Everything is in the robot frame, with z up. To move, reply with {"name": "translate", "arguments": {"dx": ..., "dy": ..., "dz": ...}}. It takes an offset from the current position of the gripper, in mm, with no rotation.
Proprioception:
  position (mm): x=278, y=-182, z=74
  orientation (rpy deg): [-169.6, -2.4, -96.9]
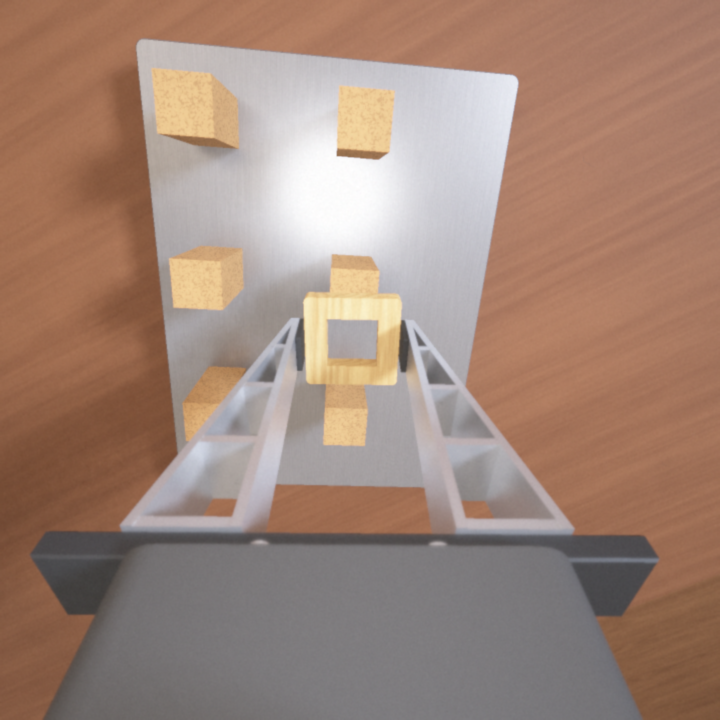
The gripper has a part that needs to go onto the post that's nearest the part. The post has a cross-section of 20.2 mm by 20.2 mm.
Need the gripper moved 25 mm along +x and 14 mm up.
{"name": "translate", "arguments": {"dx": 25, "dy": 0, "dz": 14}}
